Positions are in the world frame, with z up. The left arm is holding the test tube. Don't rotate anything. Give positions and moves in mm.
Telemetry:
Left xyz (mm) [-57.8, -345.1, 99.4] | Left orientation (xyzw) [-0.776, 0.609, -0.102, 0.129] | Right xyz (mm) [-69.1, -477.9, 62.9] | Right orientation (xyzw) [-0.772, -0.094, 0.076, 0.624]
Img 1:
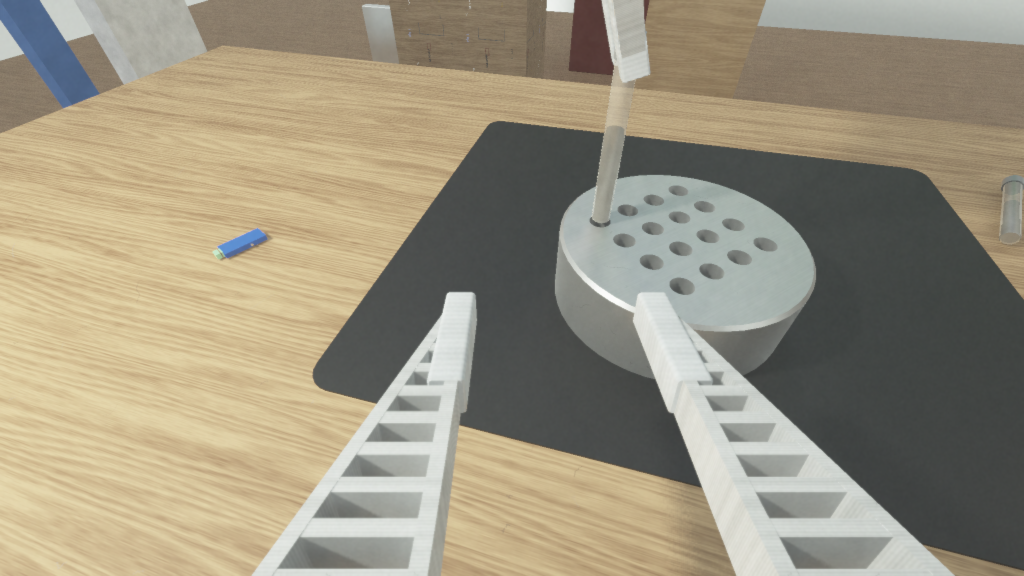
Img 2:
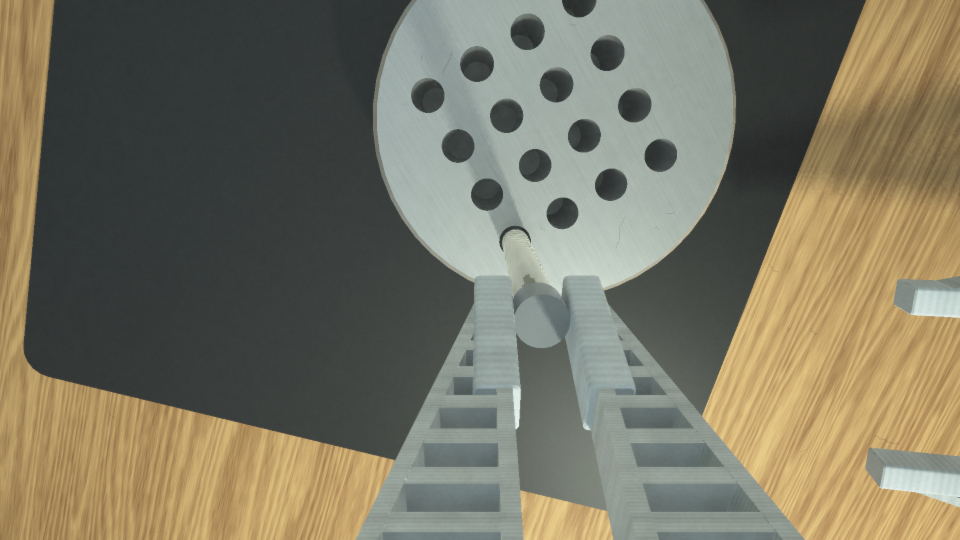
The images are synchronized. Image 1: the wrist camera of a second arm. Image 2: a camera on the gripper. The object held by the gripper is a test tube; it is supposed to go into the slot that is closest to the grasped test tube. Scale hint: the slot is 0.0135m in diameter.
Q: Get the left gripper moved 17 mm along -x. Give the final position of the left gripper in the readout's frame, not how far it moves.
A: [-74.8, -345.1, 99.4]
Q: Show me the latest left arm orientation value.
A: [-0.776, 0.609, -0.102, 0.129]
